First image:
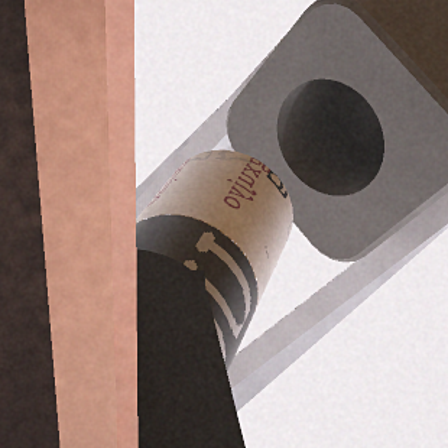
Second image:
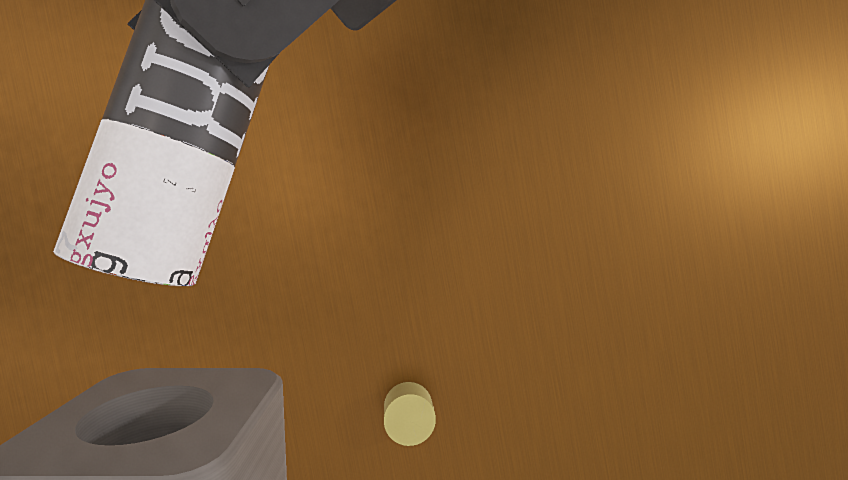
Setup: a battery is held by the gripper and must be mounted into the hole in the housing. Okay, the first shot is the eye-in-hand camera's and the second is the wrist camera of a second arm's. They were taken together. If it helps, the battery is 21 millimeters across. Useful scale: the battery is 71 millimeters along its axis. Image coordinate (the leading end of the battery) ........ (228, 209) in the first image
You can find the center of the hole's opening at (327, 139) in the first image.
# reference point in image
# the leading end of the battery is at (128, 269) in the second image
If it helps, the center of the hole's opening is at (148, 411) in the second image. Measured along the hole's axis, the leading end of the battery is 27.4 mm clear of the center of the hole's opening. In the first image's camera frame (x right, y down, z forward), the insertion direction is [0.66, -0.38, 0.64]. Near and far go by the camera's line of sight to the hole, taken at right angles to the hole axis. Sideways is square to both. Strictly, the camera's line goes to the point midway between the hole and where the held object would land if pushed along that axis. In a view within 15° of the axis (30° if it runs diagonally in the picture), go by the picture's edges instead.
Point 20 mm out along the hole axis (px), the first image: (263, 176)
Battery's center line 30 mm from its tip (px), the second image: (186, 103)
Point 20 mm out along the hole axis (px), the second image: (139, 306)
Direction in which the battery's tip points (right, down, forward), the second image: [-0.29, 0.95, -0.08]
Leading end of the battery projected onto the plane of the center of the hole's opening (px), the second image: (141, 422)
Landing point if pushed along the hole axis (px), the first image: (319, 155)
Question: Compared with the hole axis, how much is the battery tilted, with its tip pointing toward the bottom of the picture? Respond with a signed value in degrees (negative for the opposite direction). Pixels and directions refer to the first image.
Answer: -14
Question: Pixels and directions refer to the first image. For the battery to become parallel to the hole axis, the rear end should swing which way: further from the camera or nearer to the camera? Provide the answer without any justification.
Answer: Further
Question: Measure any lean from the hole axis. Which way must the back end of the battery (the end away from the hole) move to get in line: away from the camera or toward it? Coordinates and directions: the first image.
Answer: Away from the camera
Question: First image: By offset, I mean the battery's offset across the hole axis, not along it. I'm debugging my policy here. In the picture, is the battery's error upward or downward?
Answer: Downward
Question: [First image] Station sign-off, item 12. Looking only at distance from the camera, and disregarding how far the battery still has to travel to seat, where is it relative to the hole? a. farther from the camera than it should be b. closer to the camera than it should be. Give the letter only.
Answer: a
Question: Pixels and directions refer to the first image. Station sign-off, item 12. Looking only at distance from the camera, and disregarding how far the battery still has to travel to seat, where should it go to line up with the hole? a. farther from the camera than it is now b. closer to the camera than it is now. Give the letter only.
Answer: b
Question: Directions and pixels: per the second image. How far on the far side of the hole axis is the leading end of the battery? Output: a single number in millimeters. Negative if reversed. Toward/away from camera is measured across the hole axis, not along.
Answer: -4
